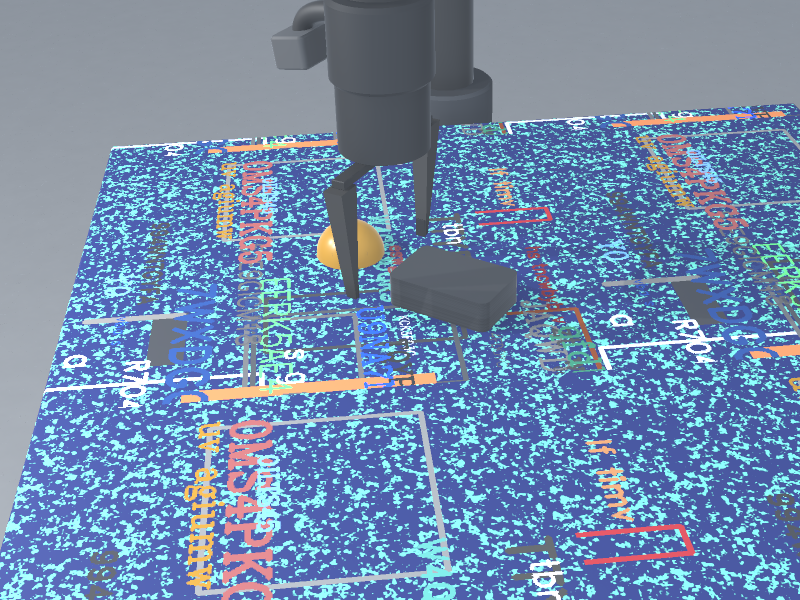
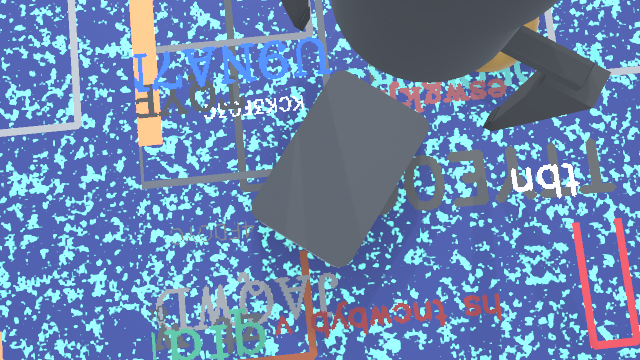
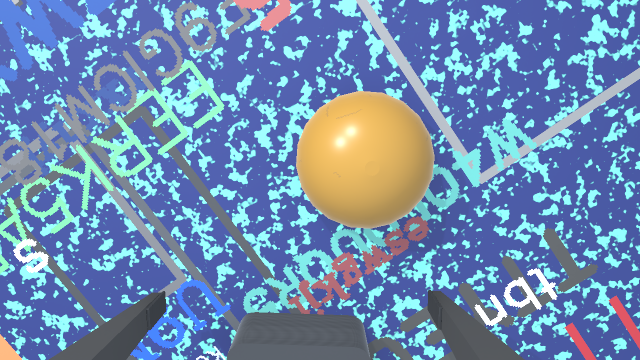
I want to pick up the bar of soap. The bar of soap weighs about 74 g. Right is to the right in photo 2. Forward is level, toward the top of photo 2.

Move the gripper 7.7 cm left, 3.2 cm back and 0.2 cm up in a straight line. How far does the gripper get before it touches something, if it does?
About 3.6 cm
